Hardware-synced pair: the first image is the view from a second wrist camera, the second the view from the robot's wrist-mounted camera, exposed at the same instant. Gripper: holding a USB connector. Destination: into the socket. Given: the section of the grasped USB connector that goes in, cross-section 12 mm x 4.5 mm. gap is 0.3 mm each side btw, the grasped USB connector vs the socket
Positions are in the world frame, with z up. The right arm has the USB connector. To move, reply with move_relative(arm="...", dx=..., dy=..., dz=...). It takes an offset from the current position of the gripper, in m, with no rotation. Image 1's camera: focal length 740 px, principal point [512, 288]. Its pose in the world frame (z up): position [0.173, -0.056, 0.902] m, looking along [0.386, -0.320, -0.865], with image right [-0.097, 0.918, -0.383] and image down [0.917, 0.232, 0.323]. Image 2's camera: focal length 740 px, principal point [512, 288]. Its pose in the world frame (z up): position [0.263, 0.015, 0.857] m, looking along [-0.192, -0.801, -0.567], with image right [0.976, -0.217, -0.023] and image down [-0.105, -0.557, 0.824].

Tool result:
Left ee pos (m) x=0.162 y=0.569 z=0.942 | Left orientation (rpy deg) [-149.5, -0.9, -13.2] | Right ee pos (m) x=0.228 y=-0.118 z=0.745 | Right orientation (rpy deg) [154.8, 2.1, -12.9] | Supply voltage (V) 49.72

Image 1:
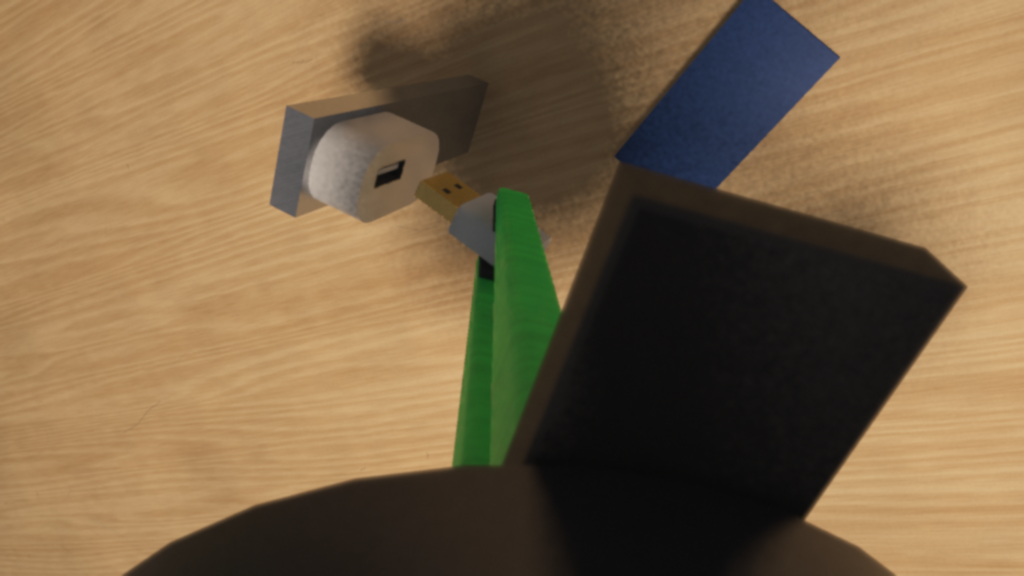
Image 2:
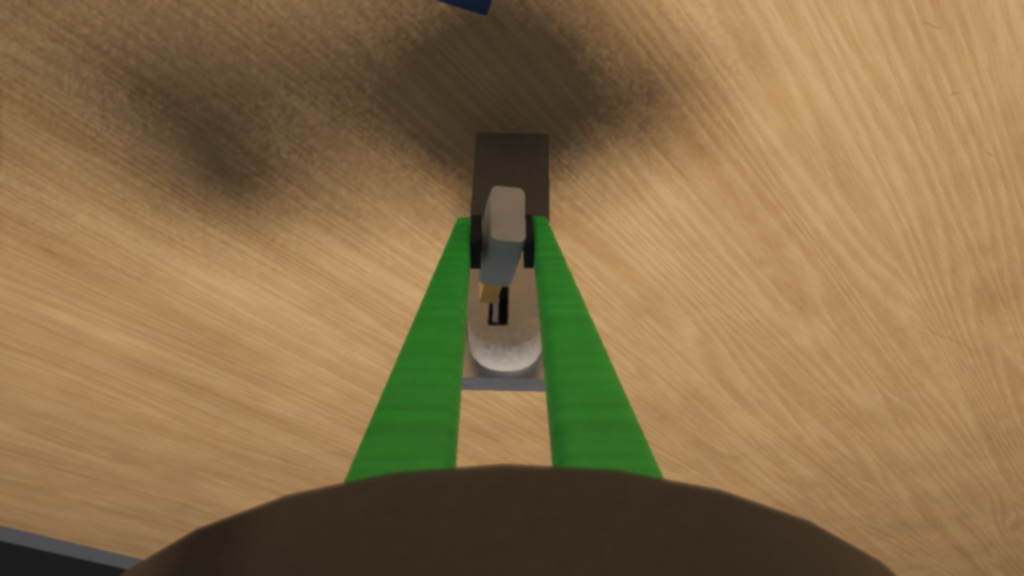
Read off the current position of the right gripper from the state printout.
x=0.228 y=-0.118 z=0.745
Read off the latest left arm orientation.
[-149.5, -0.9, -13.2]
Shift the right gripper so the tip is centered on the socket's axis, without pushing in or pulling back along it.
move_relative(arm="right", dx=0.003, dy=-0.001, dz=-0.001)
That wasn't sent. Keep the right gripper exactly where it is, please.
move_relative(arm="right", dx=0.000, dy=0.000, dz=0.000)
